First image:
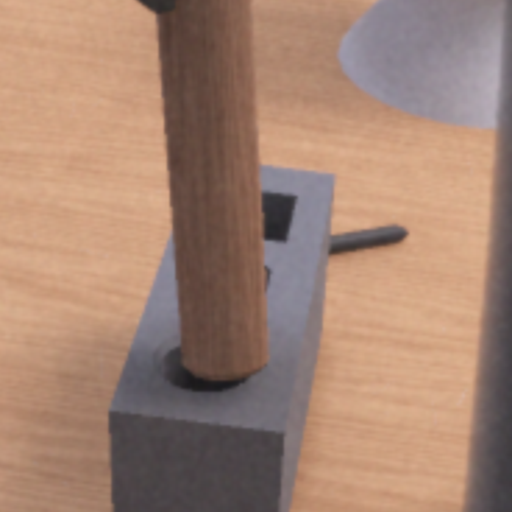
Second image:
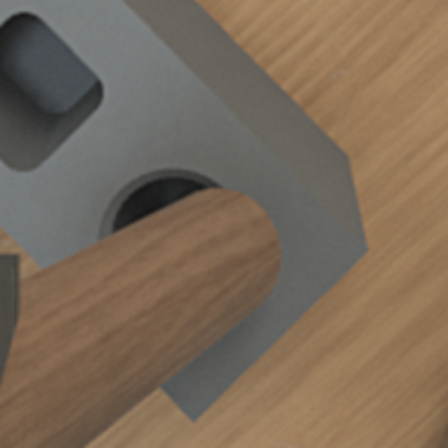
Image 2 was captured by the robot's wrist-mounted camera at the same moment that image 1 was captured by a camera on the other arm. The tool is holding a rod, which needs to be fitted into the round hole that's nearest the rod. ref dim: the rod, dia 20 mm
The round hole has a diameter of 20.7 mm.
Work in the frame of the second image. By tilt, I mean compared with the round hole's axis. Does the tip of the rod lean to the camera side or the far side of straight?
It leans to the far side, by 5°.

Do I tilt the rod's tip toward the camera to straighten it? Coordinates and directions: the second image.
Yes.

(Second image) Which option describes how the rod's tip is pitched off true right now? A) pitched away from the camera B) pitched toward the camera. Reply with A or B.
A

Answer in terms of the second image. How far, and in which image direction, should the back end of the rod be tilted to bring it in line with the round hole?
18° to the right

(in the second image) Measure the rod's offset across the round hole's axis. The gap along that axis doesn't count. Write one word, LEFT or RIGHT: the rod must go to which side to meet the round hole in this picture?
LEFT

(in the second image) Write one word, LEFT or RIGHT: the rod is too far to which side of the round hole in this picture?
RIGHT

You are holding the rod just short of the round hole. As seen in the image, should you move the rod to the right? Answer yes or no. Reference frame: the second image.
No
